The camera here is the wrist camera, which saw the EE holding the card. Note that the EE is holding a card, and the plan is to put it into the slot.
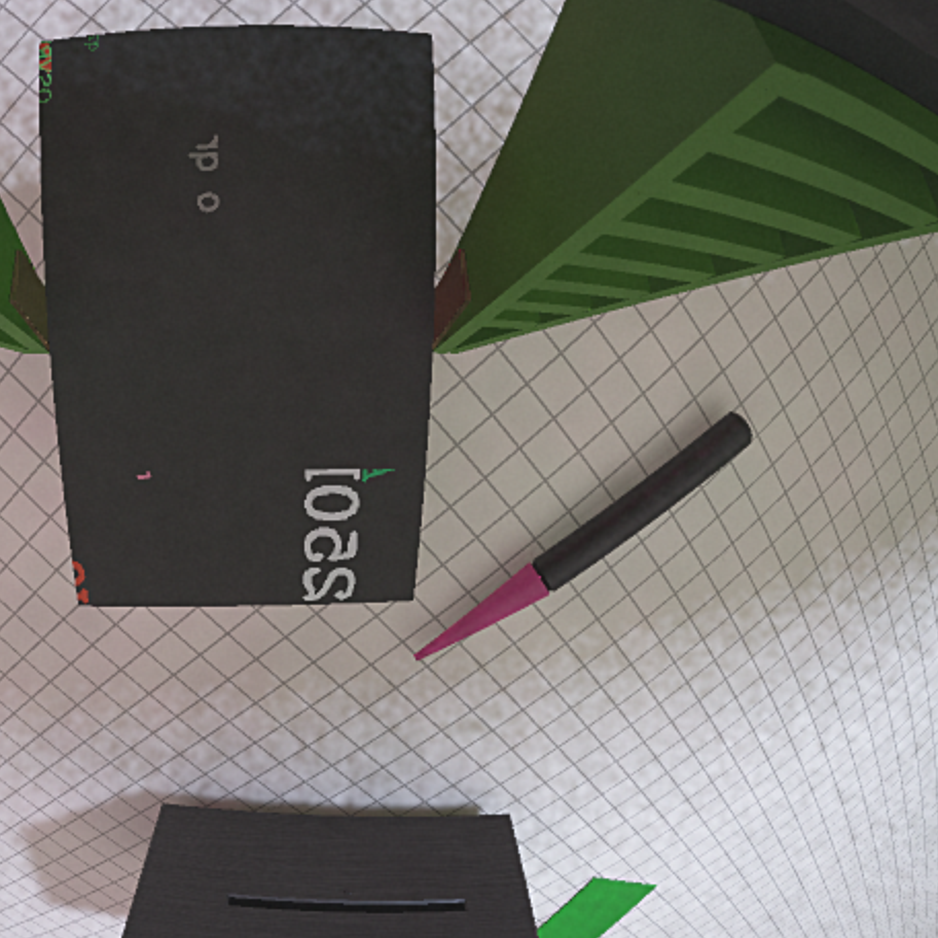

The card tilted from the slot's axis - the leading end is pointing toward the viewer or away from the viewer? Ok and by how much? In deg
0.0°

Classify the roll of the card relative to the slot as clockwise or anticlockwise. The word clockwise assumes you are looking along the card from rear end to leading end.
anticlockwise

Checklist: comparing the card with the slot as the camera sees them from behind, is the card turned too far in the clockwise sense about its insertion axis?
No

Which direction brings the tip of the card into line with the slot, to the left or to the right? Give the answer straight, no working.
right
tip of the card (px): (245, 605)
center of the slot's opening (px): (347, 906)
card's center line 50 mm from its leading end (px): (239, 278)
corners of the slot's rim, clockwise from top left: (229, 895), (464, 900), (465, 908), (227, 903)
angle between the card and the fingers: 61.1°

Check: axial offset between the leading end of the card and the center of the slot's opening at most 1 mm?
no
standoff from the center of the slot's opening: 82.8 mm
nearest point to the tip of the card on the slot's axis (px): (386, 608)
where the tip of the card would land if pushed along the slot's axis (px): (251, 903)
